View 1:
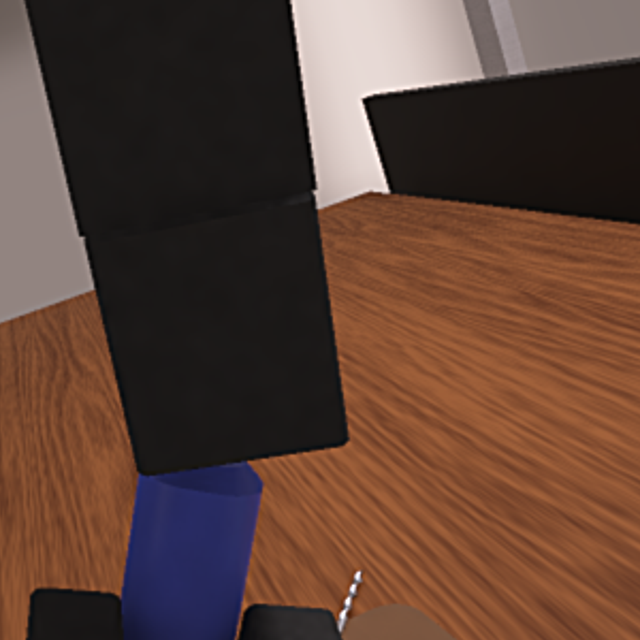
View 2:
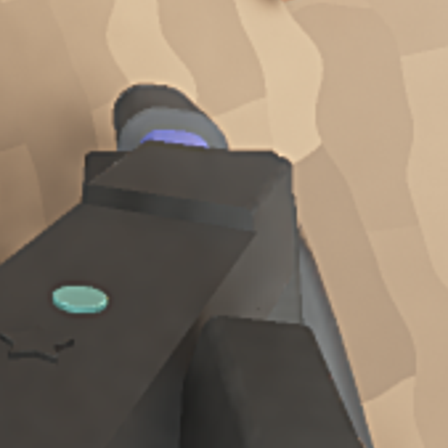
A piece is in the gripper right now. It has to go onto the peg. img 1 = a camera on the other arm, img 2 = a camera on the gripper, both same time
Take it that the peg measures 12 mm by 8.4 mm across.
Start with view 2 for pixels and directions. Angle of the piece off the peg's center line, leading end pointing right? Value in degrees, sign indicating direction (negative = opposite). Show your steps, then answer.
Leading end at x=215, y=206
50 mm back along its center line: x=76, y=365
If it were straight, that would be at x=276, y=307
The difference has a component of 200.7 px left
At about 12.11 px/mm, that's 200.7 / 12.11 = 16.6 mm
Its tail end leans asin(16.6 / 50) = 19° that way, so its leading end points right
Answer: 19
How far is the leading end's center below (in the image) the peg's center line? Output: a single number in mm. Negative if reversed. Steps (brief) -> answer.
Leading end at x=215, y=206, peg at x=195, y=196
Gap along the axis ≈ 4.1 mm
Pushed straight on, it lands at x=212, y=201
Its miss has a component of 4.2 px down in the image
Scale that way ≈ 7.85 px/mm
Offset = 4.2 / 7.85 = 0.5 mm
Answer: 0.5
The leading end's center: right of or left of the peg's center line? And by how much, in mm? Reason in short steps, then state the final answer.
Leading end at x=215, y=206, peg at x=195, y=196
Gap along the axis ≈ 4.1 mm
Pushed straight on, it lands at x=212, y=201
Its miss has a component of 16.1 px right
Scale that way ≈ 7.93 px/mm
Offset = 16.1 / 7.93 = 2.0 mm
Answer: right, 2.0 mm
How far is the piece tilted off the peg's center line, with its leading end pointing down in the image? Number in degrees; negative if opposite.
-8
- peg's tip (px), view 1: x=204, y=454
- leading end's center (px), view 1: x=232, y=419
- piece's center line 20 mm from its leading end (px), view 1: x=196, y=224
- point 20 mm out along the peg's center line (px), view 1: x=236, y=254
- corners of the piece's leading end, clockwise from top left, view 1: x=134, y=397, x=315, y=366, x=352, y=447, x=137, y=480
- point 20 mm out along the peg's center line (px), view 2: x=210, y=224
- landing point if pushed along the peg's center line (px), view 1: x=226, y=459
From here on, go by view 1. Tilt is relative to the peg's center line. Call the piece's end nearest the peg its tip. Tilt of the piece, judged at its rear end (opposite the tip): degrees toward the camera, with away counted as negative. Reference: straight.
12°
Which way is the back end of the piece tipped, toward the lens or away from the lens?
Toward the lens
